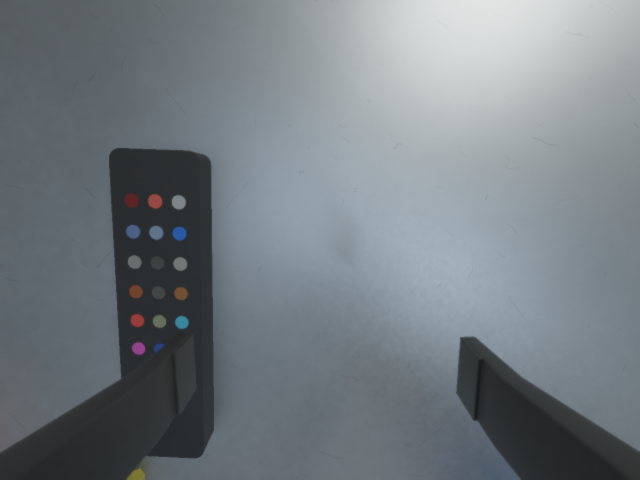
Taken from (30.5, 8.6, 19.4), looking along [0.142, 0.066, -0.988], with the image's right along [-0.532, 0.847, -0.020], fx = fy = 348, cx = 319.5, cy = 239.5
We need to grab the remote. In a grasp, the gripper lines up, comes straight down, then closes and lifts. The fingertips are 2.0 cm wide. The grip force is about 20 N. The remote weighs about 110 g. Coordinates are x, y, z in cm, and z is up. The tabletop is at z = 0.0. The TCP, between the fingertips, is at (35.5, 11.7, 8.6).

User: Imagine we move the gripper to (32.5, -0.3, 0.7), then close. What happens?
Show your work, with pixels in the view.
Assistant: Open fingertips: (80, 124) and (246, 124)
Their height above the table: 0.7 cm
Way in: clear.
Between the pads: nothing. They close 0.3 cm to the side of it.
Answer: The fingers miss it, and close on air.

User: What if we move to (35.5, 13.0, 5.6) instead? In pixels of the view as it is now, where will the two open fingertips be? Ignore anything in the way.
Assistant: (248, 341) and (455, 343)

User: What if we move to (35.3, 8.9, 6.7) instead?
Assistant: (153, 293) and (380, 296)
